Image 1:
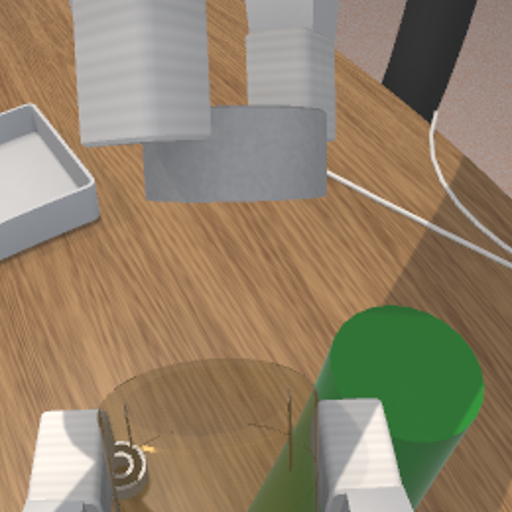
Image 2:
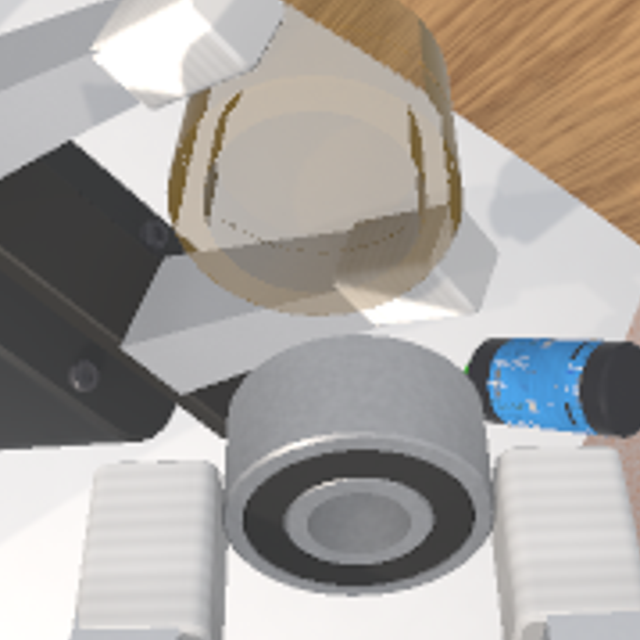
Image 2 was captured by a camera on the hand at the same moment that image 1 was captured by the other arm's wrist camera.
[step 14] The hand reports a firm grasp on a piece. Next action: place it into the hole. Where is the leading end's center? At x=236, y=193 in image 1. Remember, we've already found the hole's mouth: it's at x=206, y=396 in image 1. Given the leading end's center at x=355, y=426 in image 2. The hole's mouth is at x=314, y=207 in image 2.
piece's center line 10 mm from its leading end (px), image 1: x=233, y=116
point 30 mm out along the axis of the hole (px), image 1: x=184, y=178
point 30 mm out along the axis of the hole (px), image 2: x=303, y=412
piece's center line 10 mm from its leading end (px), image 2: x=358, y=517
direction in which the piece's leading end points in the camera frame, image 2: [-0.02, -0.82, 0.57]
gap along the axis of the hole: 27.4 mm
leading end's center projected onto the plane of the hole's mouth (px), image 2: x=357, y=241
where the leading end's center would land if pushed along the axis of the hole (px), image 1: x=251, y=390

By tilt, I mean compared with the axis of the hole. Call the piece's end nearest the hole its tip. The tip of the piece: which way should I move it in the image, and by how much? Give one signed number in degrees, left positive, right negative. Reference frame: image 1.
-3.0°

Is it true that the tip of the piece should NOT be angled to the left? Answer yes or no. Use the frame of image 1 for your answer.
yes

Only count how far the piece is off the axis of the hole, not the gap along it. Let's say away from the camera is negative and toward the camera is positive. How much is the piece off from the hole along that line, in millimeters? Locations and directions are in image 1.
-1.0 mm

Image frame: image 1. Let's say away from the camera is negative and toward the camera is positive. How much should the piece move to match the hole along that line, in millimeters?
+1.0 mm

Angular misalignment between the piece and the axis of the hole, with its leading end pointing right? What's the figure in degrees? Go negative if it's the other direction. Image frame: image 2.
-1.9

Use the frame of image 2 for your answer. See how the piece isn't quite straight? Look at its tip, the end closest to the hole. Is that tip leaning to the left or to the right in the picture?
Left

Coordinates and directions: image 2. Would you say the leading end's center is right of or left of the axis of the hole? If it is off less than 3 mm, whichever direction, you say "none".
right

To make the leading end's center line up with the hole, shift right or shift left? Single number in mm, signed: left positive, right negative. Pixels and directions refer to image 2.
4.6
